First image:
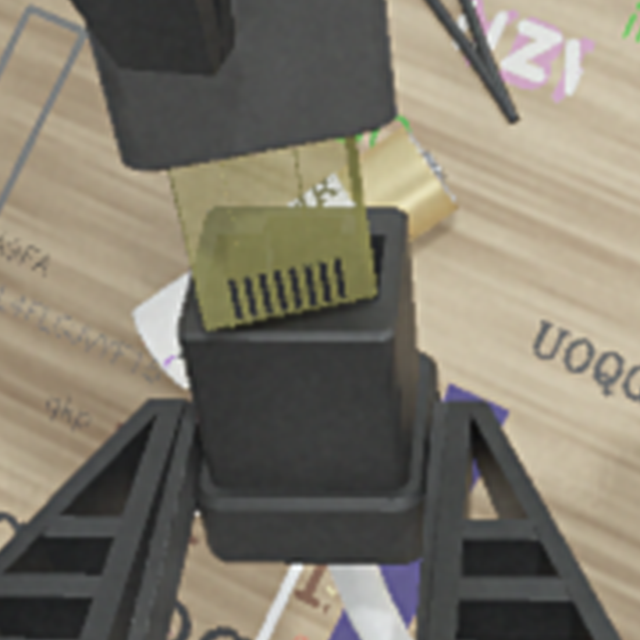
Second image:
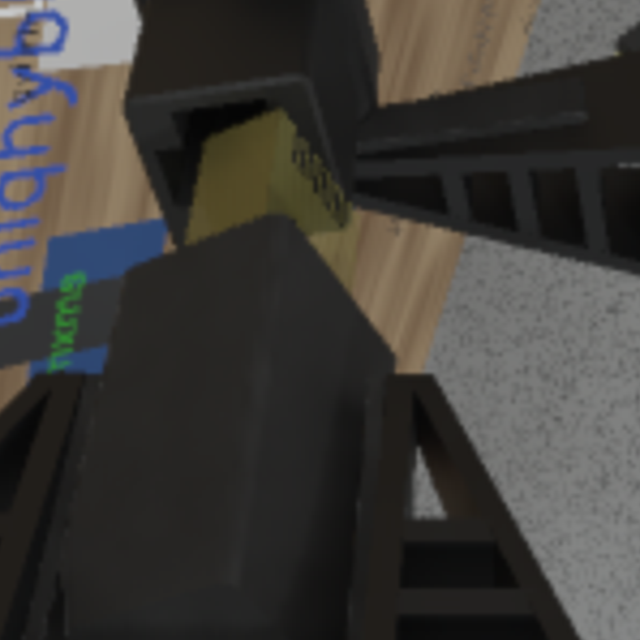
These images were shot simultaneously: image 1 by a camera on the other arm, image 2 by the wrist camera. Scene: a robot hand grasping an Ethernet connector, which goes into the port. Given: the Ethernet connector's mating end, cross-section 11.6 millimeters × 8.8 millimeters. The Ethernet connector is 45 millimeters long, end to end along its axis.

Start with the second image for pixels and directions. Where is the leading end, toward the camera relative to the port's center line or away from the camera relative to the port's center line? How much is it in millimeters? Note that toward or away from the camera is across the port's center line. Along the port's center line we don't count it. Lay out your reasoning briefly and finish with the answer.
The second image: leading end at (284, 176), port at (239, 170)
The first image: leading end at (284, 285), port at (295, 266)
Let g be the gap along the axis, d the offset away from the second image's camera, and s the offset to the right in the second image
s ≈ 3.5 mm
In the second image it looks -0.1 mm out along the axis: 0.62 g + 0.79 d - 0.02 s = -0.1
In the first image it looks -1.0 mm across the axis (right is positive): -0.84 d - 0.55 s = -1.0
Solving: g = 1.4 mm, d = -1.1 mm
Answer: toward, 1.1 mm

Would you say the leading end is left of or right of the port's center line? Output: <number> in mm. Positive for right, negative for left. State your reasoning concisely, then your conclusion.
Leading end at (284, 176), port at (239, 170)
Gap along the axis ≈ 1.4 mm
Pushed straight in, it lands at (286, 165)
Its miss has a component of 45.6 px right
Scale that way ≈ 13.21 px/mm
Offset = 45.6 / 13.21 = 3.5 mm
Answer: +3.5

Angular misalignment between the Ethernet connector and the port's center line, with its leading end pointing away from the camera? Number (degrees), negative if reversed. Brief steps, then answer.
If it were straight, the Ethernet connector would be seen about 38° from end-on
It's seen about 40° from end-on
Its rear end leans 40 - 38 = 2° away from the camera, so its leading end points toward the camera
Answer: -2

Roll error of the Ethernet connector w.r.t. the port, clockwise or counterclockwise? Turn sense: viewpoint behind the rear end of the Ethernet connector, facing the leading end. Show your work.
Across its leading end, its midline runs from (235, 196) to (334, 157)
Matched to the port, that would run from (228, 183) to (341, 169)
So it's rolled about 17° counterclockwise
Answer: counterclockwise
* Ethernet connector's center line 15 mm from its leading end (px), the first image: (250, 97)
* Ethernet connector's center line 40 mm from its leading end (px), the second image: (222, 602)
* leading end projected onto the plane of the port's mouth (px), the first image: (287, 300)

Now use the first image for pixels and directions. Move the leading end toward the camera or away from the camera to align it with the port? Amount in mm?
away, 3.5 mm
